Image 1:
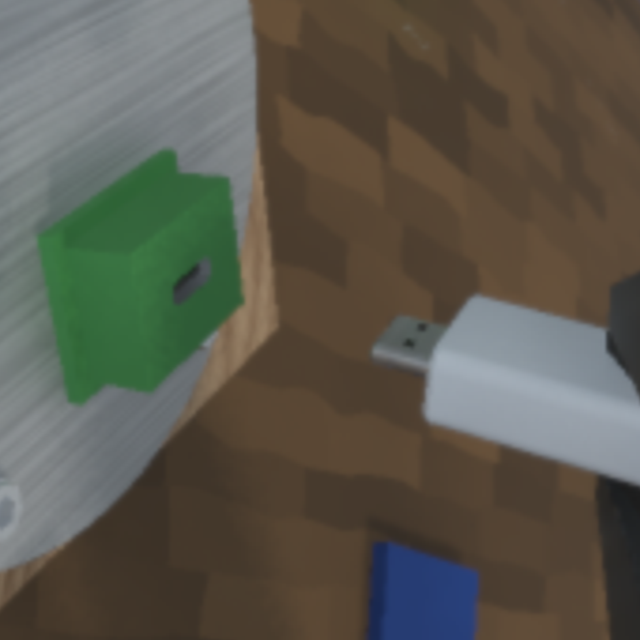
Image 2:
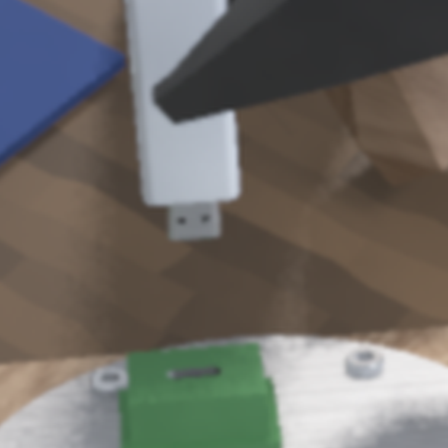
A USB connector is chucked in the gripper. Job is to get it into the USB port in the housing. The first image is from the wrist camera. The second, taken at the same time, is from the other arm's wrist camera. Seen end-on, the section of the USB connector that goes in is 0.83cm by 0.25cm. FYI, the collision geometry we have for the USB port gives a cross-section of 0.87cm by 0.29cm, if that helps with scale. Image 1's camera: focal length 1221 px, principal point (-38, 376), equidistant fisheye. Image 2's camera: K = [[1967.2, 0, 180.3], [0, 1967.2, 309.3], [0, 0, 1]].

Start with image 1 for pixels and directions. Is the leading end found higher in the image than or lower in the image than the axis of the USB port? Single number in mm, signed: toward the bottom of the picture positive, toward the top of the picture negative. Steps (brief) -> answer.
Leading end at (384, 338), USB port at (192, 281)
Gap along the axis ≈ 23.3 mm
Pushed straight in, it lands at (187, 307)
Its miss has a component of 26.8 px toward the bottom of the picture
Scale that way ≈ 9.11 px/mm
Offset = 26.8 / 9.11 = 2.9 mm
Answer: 2.9
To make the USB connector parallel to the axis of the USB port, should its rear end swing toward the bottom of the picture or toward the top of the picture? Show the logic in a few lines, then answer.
Leading end at (384, 338)
20 mm back along its center line: (573, 390)
If it were straight, that would be at (575, 369)
The difference has a component of 21.6 px toward the bottom of the picture
At about 10.58 px/mm, that's 21.6 / 10.58 = 2.0 mm
Its rear end leans asin(2.0 / 20) = 6° that way, so its leading end points toward the top of the picture
Answer: up
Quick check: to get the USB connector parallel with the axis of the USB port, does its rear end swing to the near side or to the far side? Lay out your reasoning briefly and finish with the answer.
Leading end at (384, 338)
20 mm back along its center line: (573, 390)
If it were straight, that would be at (575, 369)
The difference has a component of 2.2 px to the far side
At about 1.9 px/mm, that's 2.2 / 1.9 = 1.2 mm
Its rear end leans asin(1.2 / 20) = 3° that way, so its leading end points to the near side
Answer: near side
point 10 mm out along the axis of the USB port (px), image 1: (273, 292)
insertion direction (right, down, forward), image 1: [-0.76, -0.16, 0.63]
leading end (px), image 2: (195, 236)
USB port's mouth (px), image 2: (195, 372)
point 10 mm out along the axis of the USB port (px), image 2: (190, 318)
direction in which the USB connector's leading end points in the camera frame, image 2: [0.08, 0.92, 0.38]
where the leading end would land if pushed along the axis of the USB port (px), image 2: (205, 364)
